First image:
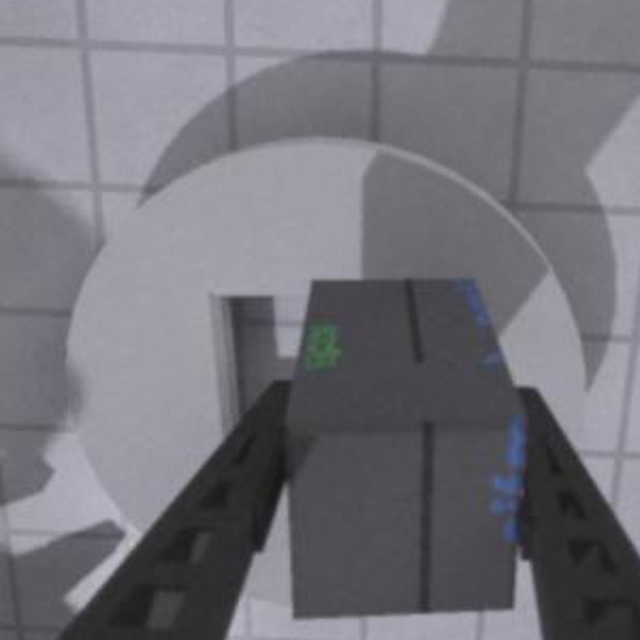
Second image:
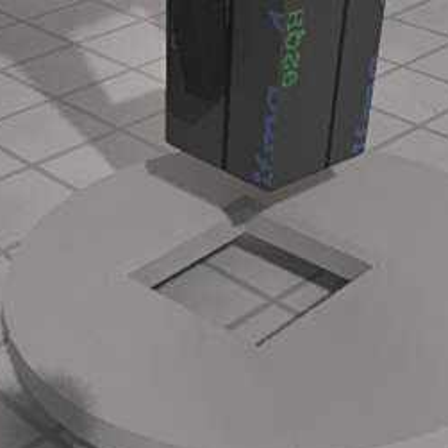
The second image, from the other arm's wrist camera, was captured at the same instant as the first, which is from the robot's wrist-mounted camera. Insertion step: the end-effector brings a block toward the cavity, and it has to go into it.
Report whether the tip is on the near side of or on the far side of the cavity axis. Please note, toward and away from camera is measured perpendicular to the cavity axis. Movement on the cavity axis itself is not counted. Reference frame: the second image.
far side

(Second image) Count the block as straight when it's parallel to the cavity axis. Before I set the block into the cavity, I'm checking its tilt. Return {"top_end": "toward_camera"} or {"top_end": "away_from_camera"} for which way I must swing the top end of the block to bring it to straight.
{"top_end": "toward_camera"}

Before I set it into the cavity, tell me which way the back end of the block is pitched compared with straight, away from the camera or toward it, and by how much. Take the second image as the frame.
Away from the camera by 3°

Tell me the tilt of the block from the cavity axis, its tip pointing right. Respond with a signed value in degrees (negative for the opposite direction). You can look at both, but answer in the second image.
-4

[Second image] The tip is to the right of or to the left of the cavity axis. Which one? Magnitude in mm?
right, 3 mm

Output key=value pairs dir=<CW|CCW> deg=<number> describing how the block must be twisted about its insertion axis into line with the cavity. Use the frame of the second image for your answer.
dir=CCW deg=2
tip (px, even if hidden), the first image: (393, 350)
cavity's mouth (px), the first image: (309, 377)
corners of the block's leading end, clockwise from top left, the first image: (318, 282), (468, 281), (463, 412), (321, 416)
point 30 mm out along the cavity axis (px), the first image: (277, 467)
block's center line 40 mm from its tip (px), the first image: (403, 494)
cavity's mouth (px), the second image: (250, 263)
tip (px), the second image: (265, 151)
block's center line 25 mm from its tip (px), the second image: (274, 19)
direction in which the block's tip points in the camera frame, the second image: [-0.07, 0.77, 0.63]
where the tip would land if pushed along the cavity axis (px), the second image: (265, 206)
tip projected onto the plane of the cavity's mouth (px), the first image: (397, 322)

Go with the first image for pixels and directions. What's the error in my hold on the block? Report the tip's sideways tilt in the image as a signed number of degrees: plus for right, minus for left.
-6°

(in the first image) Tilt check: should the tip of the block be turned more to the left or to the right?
right
